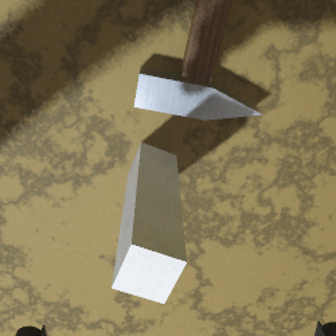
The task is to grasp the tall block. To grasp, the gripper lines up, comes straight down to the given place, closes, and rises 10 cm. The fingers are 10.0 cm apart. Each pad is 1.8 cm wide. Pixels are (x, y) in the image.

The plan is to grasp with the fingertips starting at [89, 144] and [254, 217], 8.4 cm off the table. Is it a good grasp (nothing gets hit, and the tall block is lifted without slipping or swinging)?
No
